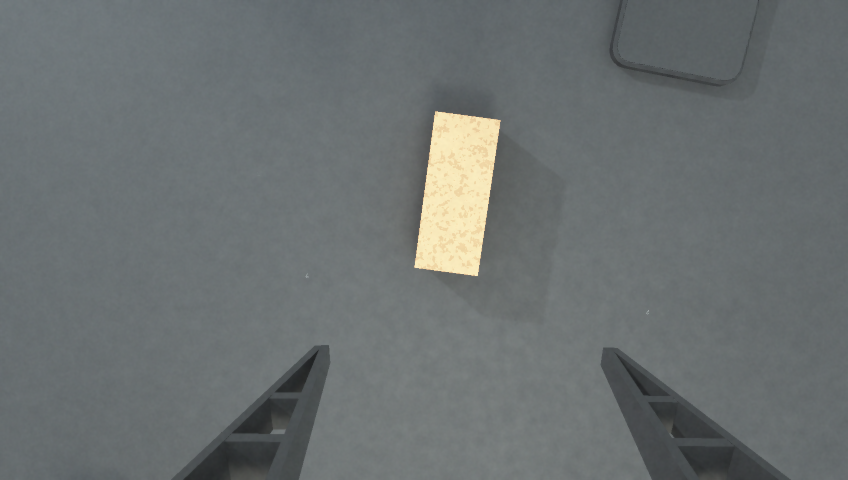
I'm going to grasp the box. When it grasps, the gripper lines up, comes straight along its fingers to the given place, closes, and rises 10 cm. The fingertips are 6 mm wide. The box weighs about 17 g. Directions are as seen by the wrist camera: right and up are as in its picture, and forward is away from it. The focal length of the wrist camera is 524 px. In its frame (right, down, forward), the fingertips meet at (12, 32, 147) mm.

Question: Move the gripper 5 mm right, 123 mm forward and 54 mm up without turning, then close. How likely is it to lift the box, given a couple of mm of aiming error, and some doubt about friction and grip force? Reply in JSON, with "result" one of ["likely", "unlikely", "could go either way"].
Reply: {"result": "could go either way"}

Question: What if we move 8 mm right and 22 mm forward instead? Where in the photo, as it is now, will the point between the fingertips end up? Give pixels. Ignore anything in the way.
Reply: (485, 340)

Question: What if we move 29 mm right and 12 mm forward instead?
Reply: (559, 346)
